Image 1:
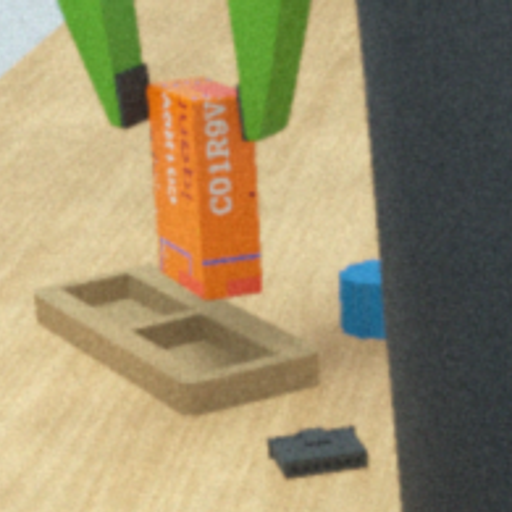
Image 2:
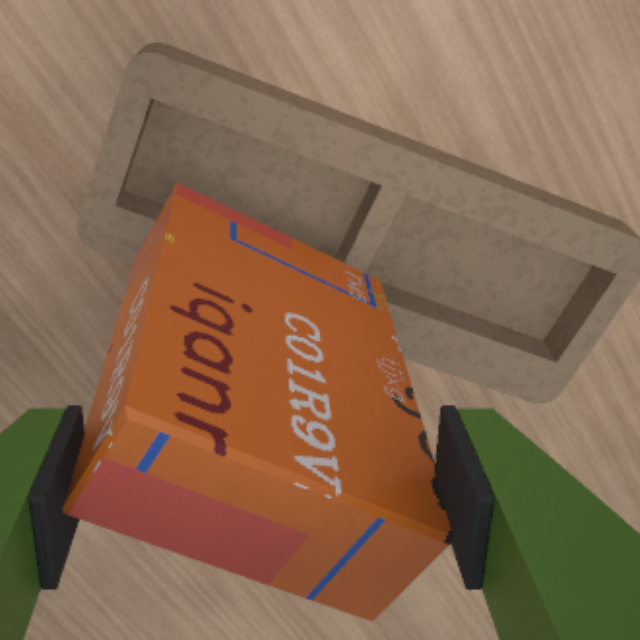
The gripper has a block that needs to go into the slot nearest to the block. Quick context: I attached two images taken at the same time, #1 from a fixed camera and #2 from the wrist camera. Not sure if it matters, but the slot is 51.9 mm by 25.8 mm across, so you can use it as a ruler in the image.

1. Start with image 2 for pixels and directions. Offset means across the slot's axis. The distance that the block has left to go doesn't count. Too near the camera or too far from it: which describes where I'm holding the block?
Too far from it.

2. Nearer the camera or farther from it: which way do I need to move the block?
Nearer the camera.

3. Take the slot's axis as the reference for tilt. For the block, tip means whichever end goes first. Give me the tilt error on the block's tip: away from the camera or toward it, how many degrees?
Toward the camera, 3°

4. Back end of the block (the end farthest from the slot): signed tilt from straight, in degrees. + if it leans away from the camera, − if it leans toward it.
3°

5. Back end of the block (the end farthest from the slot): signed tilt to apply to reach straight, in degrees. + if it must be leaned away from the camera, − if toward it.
-3°

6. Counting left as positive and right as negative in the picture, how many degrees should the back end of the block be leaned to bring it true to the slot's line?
2°

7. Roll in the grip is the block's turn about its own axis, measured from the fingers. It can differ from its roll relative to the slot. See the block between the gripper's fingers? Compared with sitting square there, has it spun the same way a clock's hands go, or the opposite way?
It has spun the same way as a clock's hands, by 29°.

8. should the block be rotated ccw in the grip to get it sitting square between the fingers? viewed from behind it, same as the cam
yes

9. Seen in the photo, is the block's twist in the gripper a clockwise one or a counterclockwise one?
It's a clockwise twist.

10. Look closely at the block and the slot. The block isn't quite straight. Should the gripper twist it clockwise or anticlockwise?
anticlockwise

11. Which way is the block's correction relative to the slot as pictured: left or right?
Left
